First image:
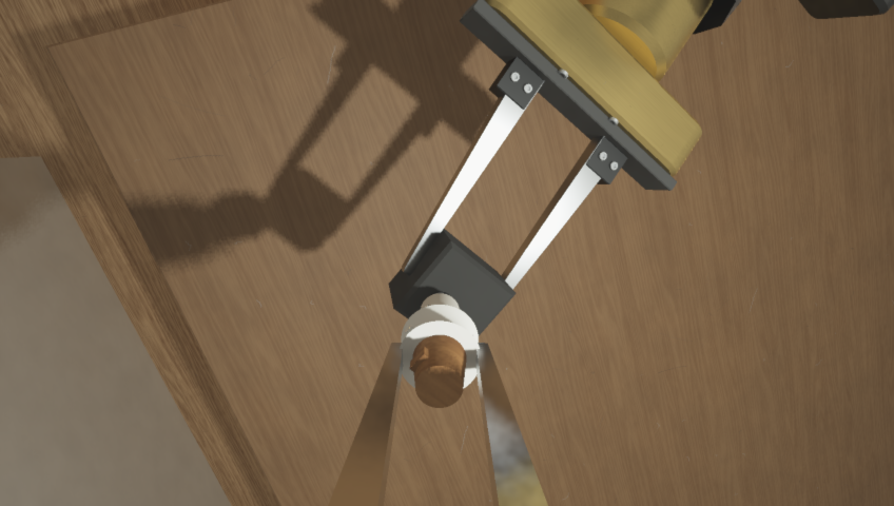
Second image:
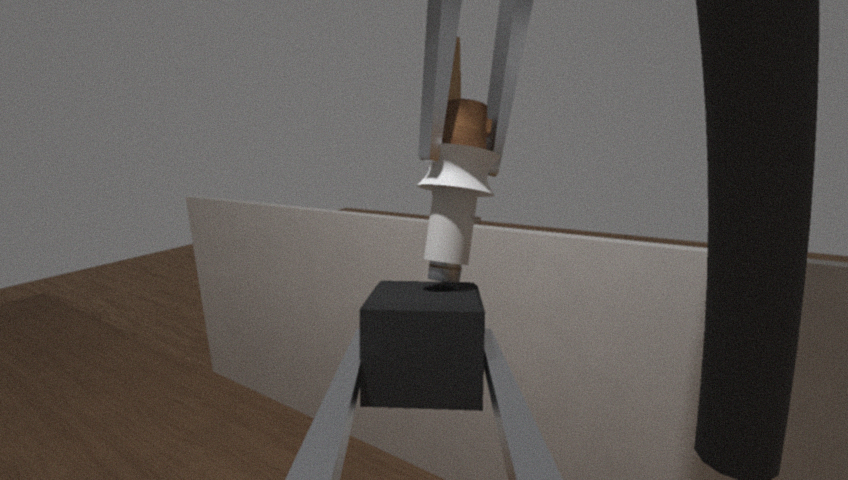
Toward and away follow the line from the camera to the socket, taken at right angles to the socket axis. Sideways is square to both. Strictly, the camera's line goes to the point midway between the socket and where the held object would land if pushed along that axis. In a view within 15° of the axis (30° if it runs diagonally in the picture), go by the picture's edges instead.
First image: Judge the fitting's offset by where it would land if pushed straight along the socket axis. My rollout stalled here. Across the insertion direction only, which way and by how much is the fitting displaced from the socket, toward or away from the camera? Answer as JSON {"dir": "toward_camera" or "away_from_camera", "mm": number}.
{"dir": "toward_camera", "mm": 1.6}
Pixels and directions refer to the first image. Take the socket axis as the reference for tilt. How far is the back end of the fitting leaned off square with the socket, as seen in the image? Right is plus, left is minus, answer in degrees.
-9°
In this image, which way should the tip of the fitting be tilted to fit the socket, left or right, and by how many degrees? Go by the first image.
Left, 9 degrees
